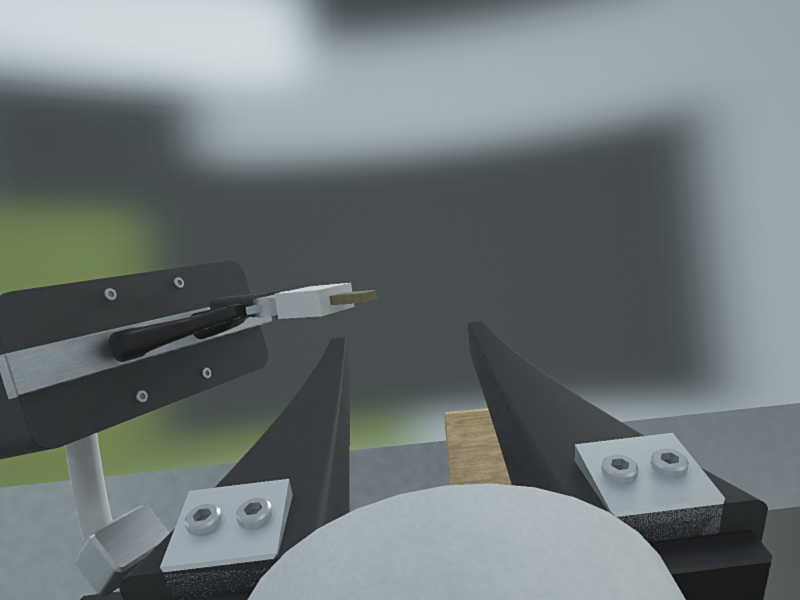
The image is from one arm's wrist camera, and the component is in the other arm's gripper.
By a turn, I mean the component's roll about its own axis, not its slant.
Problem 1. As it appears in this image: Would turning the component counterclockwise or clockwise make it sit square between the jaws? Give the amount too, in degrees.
counterclockwise, 1°
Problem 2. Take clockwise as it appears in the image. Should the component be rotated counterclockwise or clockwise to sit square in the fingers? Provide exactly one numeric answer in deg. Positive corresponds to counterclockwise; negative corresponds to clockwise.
1
